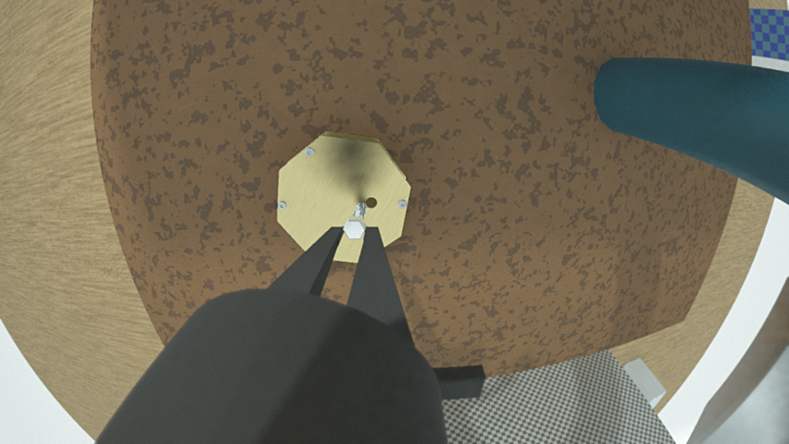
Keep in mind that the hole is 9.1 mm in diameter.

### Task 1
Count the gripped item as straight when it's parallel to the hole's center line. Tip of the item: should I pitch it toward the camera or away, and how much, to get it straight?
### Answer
Toward, 3.9°
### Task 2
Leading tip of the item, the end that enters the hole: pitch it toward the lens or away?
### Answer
Toward the lens
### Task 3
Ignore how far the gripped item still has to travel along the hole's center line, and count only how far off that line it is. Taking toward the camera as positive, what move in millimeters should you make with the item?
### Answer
2 mm
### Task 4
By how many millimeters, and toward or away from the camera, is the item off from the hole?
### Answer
2 mm away from the camera.
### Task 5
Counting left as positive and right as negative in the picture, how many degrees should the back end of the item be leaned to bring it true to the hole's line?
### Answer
-5.3°
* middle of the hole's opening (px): (371, 202)
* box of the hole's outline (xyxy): [365, 197, 377, 208]
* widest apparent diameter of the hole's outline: 12 px
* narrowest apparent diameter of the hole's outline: 11 px
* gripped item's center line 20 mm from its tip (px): (358, 215)
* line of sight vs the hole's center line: 20.0°
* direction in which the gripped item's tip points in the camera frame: [0.00, -0.34, 0.94]
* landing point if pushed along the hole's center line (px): (361, 205)
